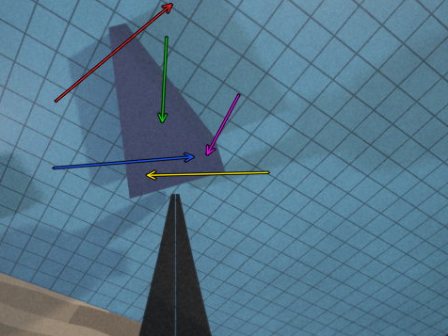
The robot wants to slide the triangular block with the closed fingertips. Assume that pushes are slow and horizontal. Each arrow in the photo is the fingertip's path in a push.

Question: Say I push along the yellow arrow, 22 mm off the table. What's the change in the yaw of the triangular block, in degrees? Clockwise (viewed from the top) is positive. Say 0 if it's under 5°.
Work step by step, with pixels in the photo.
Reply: The push goes from (268, 172) to (147, 175).
In the photo, it goes mostly left.
The center of mass is at (159, 125). Projected to the push's height, it's at (159, 130).
The push's line passes below the center of mass.
Pushing left, below the center of mass, turns it clockwise.
Answer: 12
